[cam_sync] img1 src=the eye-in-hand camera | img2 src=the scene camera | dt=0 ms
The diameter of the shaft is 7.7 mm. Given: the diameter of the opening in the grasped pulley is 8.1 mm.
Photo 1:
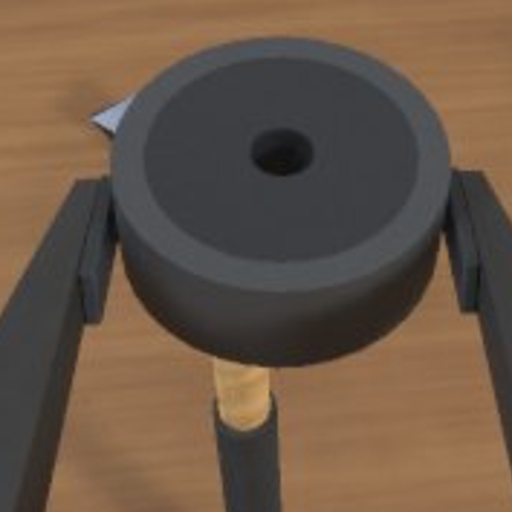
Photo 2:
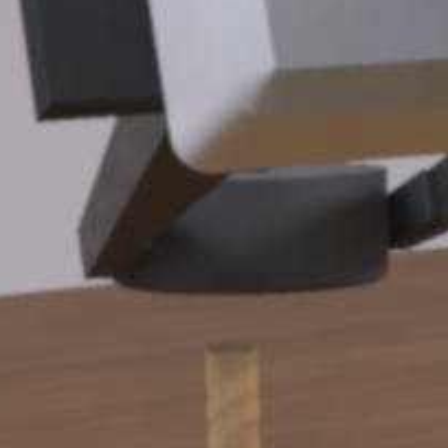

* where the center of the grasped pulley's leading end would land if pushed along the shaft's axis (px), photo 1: [281, 270]
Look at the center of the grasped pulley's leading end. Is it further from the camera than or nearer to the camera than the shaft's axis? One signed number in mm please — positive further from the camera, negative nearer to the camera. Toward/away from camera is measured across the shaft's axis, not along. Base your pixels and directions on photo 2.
9
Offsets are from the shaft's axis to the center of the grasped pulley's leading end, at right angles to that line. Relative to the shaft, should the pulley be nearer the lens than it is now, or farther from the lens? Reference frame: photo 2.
Nearer
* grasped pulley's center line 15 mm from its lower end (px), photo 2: [247, 182]
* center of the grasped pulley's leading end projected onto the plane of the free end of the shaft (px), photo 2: [251, 335]
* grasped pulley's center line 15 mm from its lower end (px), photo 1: [281, 161]
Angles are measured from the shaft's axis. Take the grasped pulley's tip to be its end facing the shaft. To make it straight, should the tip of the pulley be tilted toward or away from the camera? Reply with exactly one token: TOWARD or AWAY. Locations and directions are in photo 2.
AWAY
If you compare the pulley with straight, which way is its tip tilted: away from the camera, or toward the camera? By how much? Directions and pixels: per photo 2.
Toward the camera, 4 degrees
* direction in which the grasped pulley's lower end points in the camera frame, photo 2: [0.03, 0.99, 0.12]
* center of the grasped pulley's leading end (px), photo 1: [280, 234]
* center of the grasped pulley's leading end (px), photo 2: [249, 279]
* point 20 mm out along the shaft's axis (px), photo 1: [229, 236]
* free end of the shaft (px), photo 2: [231, 348]
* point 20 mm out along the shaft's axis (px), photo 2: [226, 217]
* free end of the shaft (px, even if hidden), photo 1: [237, 320]
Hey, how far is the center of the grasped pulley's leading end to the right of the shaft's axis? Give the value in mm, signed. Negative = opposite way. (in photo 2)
3
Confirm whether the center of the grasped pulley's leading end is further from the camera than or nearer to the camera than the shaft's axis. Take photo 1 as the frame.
further
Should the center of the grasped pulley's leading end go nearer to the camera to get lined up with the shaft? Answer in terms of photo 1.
yes
